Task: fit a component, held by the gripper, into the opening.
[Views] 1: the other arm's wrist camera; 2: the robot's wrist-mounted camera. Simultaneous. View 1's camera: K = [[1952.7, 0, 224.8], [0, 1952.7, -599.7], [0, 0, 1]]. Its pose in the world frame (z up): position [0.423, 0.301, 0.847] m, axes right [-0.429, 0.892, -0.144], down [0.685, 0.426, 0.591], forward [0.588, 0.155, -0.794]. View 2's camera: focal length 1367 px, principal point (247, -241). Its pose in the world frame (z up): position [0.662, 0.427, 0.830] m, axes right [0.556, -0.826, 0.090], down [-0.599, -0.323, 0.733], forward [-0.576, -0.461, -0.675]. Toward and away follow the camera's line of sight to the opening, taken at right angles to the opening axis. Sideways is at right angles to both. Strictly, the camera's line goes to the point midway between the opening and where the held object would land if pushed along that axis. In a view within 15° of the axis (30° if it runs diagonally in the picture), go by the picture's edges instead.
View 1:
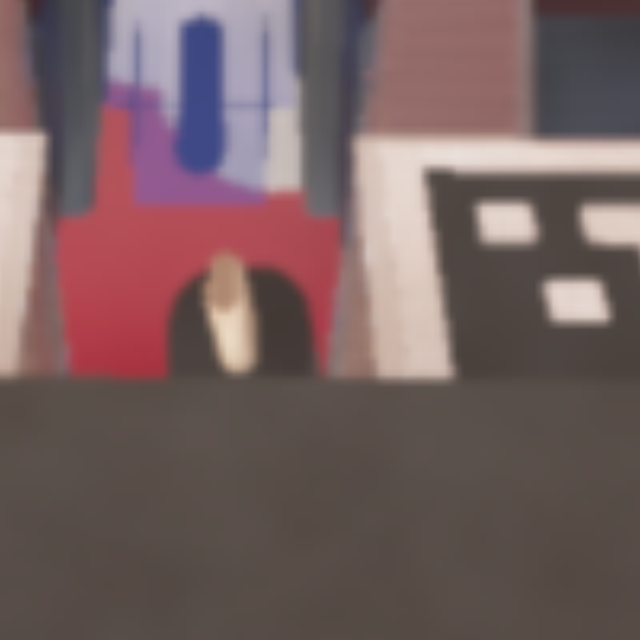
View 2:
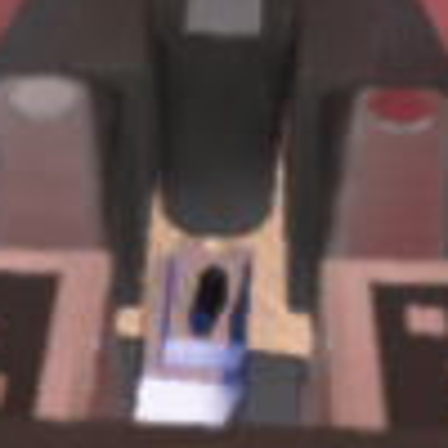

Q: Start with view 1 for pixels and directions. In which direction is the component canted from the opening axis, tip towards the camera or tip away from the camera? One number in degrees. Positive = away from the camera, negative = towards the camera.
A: -10

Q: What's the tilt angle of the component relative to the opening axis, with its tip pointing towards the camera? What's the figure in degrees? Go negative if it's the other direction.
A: 10

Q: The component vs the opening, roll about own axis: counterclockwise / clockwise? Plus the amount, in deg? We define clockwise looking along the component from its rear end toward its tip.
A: 2° counterclockwise

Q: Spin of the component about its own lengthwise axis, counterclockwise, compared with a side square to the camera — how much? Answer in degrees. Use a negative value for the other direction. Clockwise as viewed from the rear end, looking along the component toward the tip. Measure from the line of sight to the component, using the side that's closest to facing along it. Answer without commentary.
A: 15

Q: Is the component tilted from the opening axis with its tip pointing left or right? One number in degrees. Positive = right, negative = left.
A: -7

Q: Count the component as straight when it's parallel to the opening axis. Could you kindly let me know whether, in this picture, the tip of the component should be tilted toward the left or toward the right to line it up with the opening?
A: The tip should be tilted toward the right.

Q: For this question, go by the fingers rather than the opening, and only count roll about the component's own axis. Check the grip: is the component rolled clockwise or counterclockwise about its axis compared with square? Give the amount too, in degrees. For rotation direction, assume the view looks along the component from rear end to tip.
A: 0°

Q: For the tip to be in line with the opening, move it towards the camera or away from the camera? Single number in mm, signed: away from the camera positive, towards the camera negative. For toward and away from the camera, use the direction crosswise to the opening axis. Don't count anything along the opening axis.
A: -1.0

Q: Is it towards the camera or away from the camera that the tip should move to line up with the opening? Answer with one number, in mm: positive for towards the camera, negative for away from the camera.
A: 1.0

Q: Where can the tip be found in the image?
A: (225, 283)

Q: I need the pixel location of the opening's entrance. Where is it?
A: (200, 139)

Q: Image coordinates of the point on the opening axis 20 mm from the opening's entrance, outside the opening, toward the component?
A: (197, 321)

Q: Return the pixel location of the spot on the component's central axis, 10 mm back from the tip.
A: (239, 344)

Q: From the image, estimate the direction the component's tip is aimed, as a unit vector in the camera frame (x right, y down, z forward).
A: [-0.11, -0.76, -0.64]

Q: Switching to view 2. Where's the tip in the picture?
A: (216, 230)

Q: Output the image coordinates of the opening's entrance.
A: (212, 290)

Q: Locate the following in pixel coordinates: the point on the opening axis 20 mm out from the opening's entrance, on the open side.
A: (239, 232)

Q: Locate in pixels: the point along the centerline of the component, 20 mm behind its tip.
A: (219, 121)

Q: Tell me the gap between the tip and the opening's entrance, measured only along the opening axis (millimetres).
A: 16.9

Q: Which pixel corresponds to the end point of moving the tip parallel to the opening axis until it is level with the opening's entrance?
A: (195, 279)

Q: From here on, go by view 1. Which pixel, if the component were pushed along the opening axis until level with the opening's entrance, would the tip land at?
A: (228, 128)
